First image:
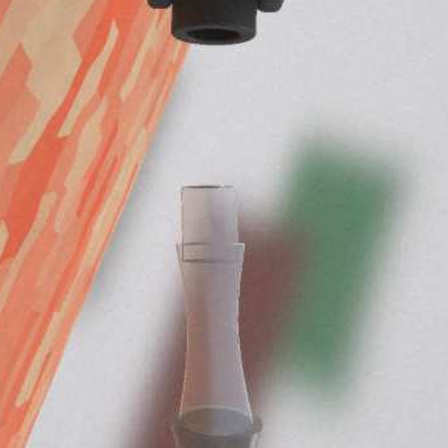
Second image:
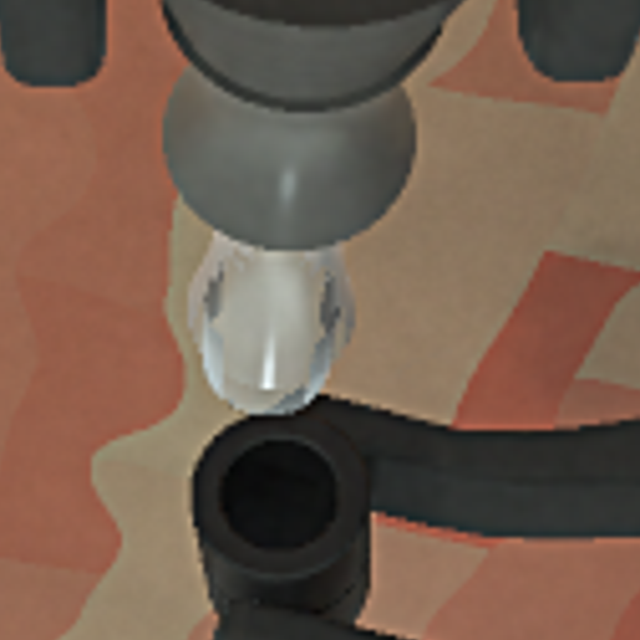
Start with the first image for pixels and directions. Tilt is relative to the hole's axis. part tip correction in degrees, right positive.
3.8
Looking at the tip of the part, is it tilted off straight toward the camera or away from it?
Away
